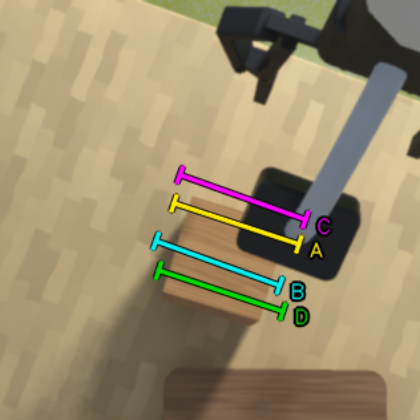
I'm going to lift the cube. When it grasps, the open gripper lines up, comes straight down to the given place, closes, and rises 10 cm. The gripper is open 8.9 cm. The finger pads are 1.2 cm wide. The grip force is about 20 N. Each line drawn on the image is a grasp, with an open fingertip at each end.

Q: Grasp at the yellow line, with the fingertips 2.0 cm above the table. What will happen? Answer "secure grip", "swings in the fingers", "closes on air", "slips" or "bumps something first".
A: secure grip
